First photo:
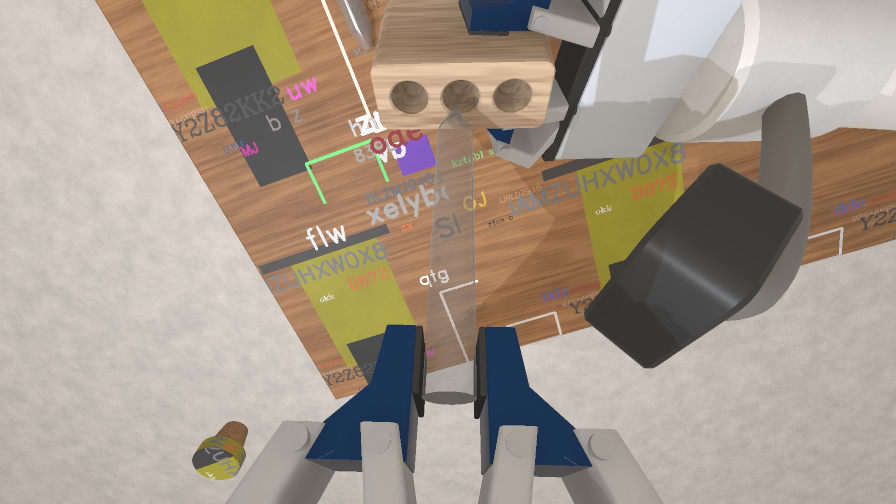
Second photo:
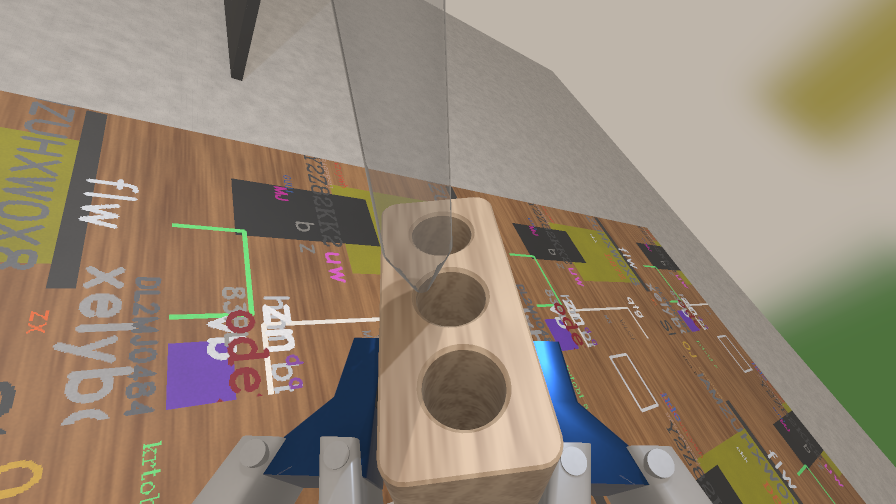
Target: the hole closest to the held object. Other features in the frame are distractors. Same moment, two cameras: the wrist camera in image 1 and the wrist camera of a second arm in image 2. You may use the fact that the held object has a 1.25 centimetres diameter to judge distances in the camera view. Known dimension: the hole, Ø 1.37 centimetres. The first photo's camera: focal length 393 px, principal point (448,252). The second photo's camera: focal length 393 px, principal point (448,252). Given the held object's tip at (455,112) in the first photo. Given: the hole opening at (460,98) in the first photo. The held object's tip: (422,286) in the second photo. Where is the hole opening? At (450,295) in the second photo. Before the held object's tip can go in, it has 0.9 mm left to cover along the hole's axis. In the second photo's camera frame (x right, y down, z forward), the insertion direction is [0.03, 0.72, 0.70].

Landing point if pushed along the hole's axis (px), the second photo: (422,289)
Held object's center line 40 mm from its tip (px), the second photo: (397,77)

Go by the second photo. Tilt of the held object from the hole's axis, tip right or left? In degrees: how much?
0°
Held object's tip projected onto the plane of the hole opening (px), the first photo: (455,111)
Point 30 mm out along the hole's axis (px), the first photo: (460,156)
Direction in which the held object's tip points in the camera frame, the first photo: [0.02, -0.83, 0.56]

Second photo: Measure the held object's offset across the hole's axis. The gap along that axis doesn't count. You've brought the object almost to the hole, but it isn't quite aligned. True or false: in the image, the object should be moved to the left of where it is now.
False

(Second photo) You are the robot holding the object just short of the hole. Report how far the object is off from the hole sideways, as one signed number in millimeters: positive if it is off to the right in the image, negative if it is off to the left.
-5.5 mm
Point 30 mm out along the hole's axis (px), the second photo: (445,159)

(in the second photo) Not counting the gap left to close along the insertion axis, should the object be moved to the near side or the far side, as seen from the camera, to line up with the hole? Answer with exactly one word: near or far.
near

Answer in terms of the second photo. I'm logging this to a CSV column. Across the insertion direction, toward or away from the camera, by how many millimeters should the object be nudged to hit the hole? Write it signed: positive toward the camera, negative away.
1.9
